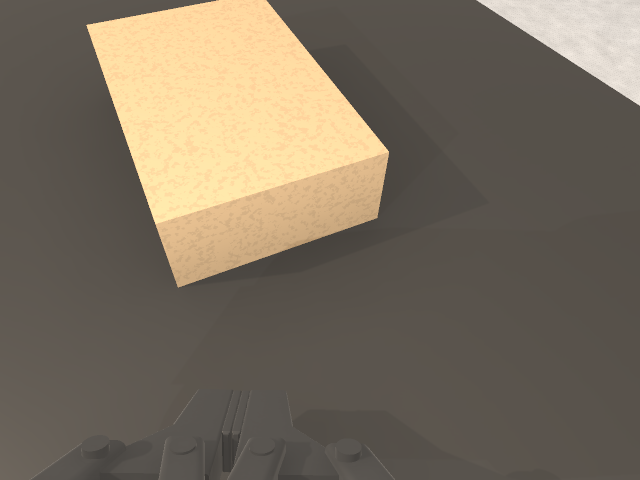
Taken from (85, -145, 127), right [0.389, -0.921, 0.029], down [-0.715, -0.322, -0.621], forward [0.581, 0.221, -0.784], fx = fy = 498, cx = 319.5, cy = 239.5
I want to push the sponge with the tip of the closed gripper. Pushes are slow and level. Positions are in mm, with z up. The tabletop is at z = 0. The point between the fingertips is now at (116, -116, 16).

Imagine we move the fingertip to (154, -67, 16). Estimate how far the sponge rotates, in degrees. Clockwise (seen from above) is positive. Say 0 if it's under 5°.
9

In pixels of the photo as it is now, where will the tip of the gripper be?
(154, 220)

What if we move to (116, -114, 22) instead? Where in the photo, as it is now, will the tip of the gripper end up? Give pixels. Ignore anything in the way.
(230, 394)

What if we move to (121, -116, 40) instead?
(243, 339)

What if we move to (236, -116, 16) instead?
(401, 106)
